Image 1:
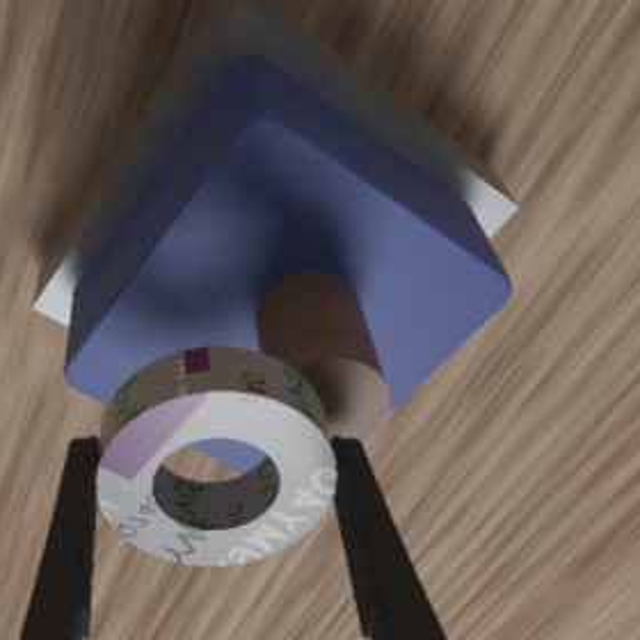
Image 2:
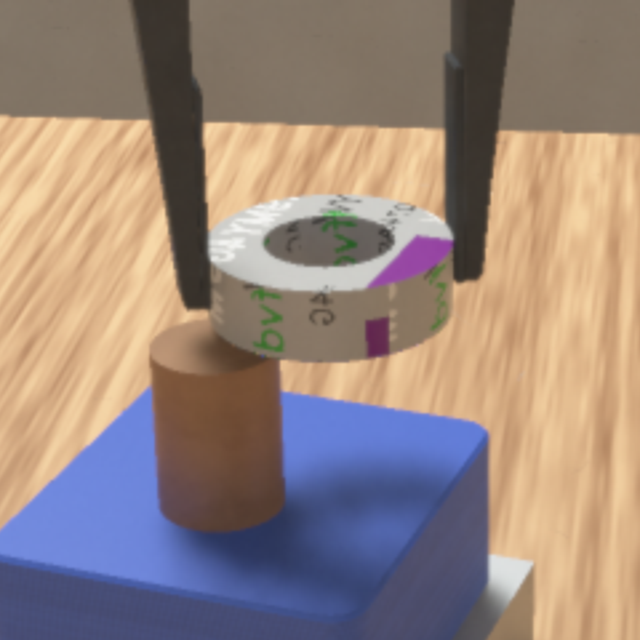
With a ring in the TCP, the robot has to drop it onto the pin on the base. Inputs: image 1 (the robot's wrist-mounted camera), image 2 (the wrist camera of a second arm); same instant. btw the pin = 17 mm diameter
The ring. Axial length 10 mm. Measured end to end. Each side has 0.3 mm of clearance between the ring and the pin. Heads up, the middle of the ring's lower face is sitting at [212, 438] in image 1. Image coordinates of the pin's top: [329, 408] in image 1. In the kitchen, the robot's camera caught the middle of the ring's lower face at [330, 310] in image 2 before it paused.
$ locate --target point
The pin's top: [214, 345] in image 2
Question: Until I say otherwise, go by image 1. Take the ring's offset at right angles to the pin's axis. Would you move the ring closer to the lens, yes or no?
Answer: Yes
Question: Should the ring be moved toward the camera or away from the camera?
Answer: toward the camera
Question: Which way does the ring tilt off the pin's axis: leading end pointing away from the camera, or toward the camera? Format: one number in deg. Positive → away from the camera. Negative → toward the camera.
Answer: 0
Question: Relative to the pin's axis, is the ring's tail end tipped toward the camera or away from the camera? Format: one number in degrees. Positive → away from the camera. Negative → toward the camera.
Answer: 0
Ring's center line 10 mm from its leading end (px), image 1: [216, 485]
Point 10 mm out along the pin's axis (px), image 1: [340, 455]
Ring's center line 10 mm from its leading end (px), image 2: [328, 241]
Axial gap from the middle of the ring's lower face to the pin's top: 1.0 mm
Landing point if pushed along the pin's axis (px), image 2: [331, 317]
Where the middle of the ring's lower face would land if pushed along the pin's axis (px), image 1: [211, 433]
